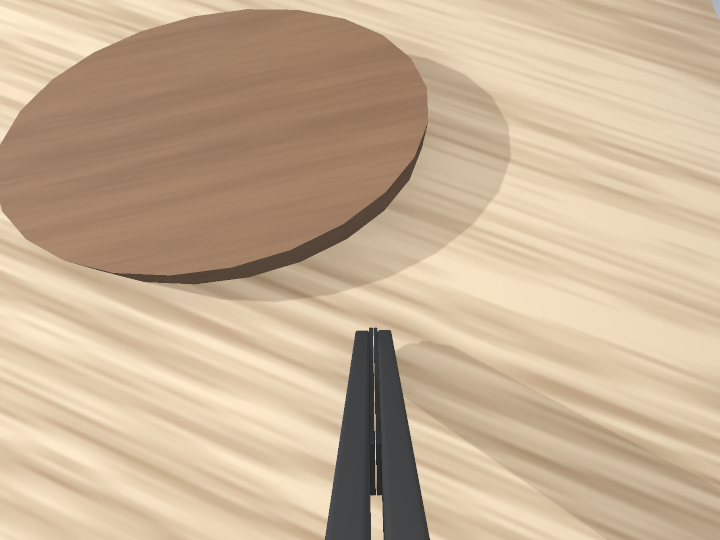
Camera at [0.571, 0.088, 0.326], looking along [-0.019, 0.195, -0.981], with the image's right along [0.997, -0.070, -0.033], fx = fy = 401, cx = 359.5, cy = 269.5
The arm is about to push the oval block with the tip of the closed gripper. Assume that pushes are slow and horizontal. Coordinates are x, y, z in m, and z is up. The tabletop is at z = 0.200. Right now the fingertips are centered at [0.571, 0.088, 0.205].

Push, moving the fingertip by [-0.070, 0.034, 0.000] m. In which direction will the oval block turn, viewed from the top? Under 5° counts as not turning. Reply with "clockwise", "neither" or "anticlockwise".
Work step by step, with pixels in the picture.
The push goes from [373, 348] to [143, 254].
In the picture, it goes mostly left.
The center of mass is at [221, 146]. Projected to the push's height, it's at [224, 150].
The push's line passes below the center of mass.
Pushing left, below the center of mass, turns it clockwise.
Answer: clockwise
